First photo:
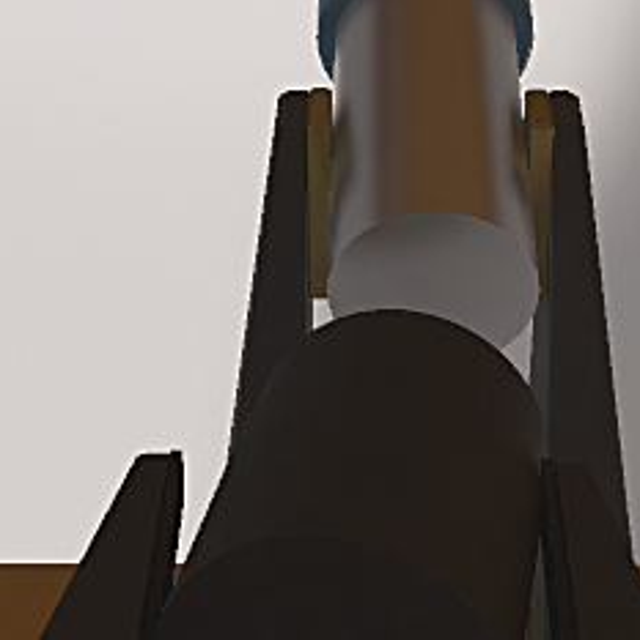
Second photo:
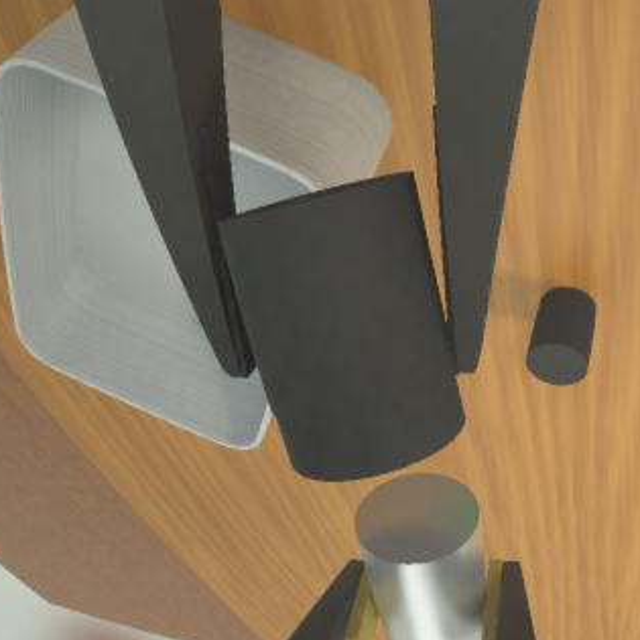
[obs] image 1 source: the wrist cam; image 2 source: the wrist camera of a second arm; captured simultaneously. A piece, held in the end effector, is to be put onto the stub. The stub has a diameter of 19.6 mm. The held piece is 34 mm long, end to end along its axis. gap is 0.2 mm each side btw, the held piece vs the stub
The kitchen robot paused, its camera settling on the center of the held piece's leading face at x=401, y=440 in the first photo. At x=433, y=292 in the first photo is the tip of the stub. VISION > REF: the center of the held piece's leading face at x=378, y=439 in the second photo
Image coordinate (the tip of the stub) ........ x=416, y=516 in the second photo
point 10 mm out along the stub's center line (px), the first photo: x=435, y=371
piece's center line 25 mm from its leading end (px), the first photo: x=350, y=616
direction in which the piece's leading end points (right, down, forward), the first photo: [0.16, -0.27, 0.95]
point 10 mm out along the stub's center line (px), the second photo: x=407, y=468
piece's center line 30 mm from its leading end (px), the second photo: x=322, y=227
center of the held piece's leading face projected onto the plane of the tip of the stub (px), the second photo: x=395, y=522
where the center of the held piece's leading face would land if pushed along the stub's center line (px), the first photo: x=400, y=303
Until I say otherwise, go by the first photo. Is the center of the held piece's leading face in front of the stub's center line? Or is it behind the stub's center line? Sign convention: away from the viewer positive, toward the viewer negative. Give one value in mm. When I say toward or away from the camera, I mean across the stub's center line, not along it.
1.3
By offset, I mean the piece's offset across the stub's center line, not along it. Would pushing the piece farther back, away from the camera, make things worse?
Yes
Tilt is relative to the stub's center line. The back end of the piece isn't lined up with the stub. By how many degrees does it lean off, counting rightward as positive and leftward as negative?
-9°
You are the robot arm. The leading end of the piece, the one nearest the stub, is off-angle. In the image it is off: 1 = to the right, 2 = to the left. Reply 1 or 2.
1
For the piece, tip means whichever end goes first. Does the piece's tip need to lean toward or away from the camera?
It needs to lean toward the camera.
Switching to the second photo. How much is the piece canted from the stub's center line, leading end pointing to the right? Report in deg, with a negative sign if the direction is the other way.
5
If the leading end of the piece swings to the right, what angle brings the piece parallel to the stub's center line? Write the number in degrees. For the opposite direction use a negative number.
-5
